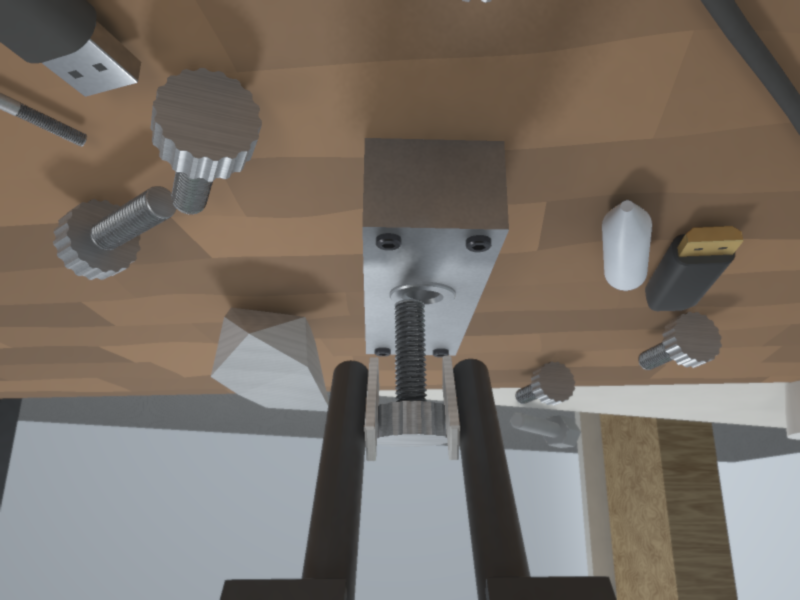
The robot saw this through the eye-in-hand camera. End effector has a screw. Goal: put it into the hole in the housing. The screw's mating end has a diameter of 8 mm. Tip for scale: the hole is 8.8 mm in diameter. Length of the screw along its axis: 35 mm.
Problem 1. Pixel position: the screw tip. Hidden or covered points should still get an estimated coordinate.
(409, 304)
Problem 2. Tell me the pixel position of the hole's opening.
(422, 297)
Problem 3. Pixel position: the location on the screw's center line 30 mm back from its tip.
(411, 421)
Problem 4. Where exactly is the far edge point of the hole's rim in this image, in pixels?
(422, 303)
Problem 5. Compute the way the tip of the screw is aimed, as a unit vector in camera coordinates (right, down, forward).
[-0.01, -0.94, 0.35]
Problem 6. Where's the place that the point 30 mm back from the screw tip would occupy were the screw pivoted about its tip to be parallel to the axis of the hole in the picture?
(409, 421)
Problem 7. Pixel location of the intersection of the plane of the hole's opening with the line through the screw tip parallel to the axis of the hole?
(409, 297)
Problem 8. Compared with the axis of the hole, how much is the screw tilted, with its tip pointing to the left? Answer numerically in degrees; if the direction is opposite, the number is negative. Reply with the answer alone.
1
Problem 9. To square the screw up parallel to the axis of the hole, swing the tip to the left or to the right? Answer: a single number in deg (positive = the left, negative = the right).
-1
